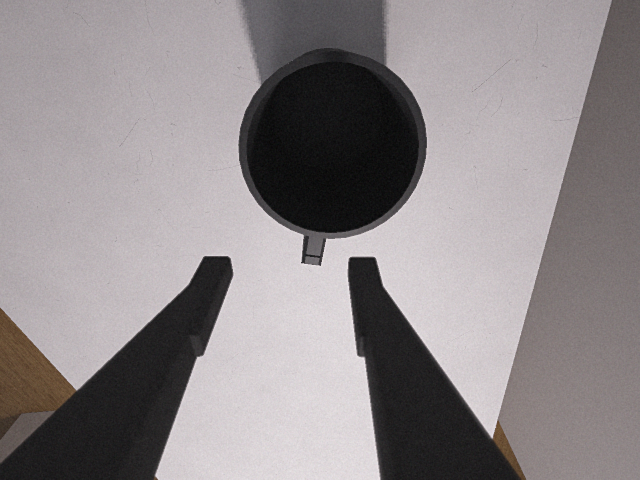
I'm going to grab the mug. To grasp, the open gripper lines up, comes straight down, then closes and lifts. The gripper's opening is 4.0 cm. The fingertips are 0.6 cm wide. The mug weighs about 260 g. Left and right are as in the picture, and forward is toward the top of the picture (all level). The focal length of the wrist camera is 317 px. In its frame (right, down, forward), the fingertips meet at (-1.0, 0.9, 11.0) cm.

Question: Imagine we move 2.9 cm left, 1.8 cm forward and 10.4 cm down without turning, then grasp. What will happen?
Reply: It's held firmly, and lifts cleanly.
